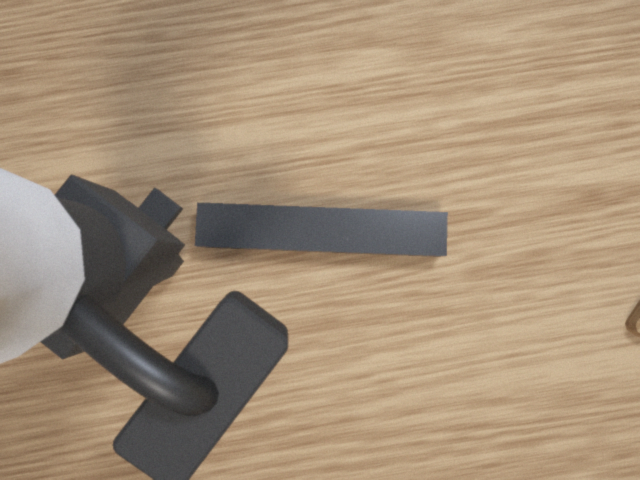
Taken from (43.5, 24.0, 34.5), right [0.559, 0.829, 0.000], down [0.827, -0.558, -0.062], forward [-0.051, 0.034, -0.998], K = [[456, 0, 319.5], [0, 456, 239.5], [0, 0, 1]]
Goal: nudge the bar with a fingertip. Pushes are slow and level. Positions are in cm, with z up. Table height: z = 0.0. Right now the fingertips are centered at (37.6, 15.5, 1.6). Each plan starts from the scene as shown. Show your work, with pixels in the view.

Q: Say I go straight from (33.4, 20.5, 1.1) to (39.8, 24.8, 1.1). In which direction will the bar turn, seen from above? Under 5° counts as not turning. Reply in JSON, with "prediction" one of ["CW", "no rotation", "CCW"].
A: Center of mass: (321, 230)
Path: (204, 180) to (300, 221)
The line of the push goes through the center of mass.
The fingertip meets that side 69° from head-on, so it slides along it, and the force ends up right of the center of mass.
That turns it counterclockwise.
Answer: {"prediction": "CCW"}

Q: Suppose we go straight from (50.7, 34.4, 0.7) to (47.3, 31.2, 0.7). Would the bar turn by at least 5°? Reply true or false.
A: Center of mass: (321, 230)
Path: (490, 270) to (428, 256)
The line of the push goes through the center of mass.
That leaves almost no lever to turn it.
Answer: false

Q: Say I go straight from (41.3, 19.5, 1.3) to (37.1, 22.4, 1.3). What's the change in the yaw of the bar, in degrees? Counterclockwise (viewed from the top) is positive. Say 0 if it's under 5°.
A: Center of mass: (321, 230)
Path: (252, 278) to (252, 208)
Looking along the push, its line passes 5.1 cm left of the center of mass.
Pushing on the left turns it clockwise.
Answer: -21

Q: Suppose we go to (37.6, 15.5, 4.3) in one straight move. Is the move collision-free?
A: Path of the gripper's tip: (176, 266) to (163, 266)
Height above the table: 1.6 cm to 4.3 cm
Nothing is in the way.
Answer: Yes.

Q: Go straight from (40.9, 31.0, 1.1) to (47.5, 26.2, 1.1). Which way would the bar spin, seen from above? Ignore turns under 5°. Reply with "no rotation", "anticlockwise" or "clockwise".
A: Center of mass: (321, 230)
Path: (378, 185) to (374, 297)
Looking along the push, its line passes 4.1 cm left of the center of mass.
Pushing on the left turns it clockwise.
Answer: clockwise
